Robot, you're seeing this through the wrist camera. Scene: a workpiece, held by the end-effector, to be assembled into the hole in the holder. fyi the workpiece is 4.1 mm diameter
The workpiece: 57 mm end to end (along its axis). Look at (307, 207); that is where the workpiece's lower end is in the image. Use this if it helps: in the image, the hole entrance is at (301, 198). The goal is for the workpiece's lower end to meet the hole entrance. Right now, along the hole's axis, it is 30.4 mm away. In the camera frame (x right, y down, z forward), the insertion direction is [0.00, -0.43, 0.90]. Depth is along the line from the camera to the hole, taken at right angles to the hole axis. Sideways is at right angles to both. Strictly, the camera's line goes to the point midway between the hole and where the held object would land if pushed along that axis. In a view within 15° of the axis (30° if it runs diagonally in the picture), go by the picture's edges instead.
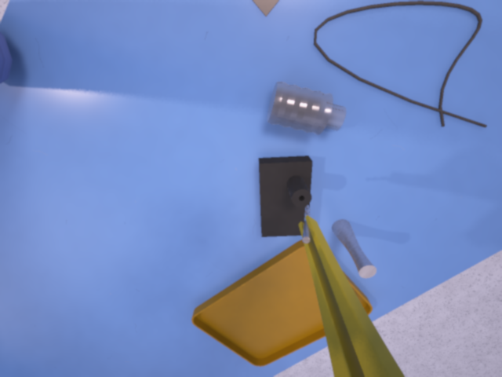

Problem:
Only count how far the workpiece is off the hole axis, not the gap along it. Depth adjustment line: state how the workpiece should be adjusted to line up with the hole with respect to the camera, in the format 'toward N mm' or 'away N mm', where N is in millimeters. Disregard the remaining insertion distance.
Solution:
away 8.3 mm
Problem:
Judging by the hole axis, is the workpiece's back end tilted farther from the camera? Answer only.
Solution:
No
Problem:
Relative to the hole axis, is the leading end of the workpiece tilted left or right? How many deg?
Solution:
Right, 8°
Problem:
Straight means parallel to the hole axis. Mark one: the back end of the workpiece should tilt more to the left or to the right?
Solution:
right
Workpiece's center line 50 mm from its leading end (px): (306, 235)
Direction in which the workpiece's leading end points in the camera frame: [0.24, -0.24, 0.94]
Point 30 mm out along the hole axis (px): (309, 216)
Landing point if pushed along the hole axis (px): (300, 190)
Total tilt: 18°
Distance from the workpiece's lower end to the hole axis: 8.5 mm
